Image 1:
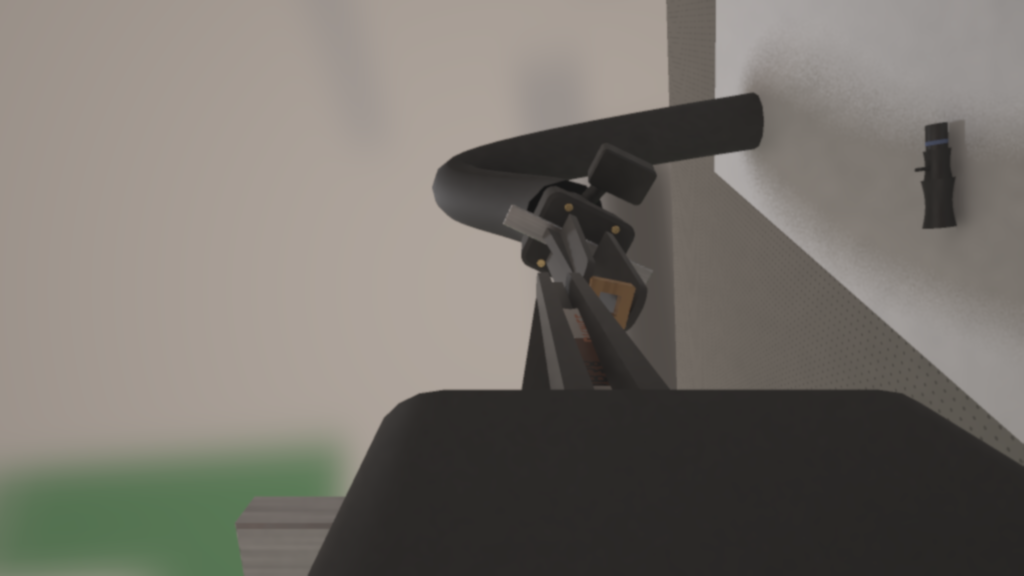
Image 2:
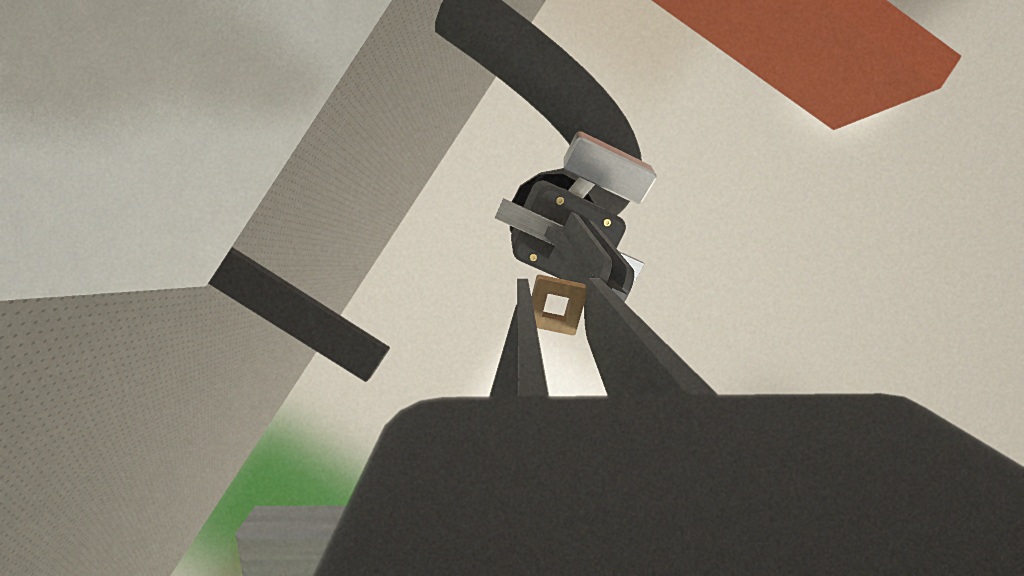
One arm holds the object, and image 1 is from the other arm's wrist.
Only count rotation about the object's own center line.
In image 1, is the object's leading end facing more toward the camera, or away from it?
Toward
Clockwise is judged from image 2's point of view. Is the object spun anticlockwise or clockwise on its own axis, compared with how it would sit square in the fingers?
Clockwise
